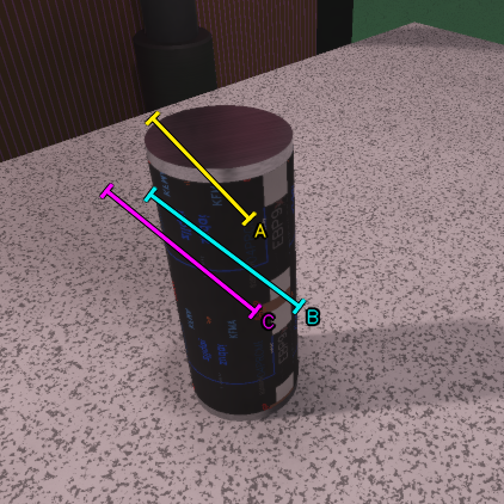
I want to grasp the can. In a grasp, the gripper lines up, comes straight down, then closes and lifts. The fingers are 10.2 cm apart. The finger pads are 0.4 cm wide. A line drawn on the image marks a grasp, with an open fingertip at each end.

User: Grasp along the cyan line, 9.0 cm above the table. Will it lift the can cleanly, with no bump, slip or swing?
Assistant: Yes
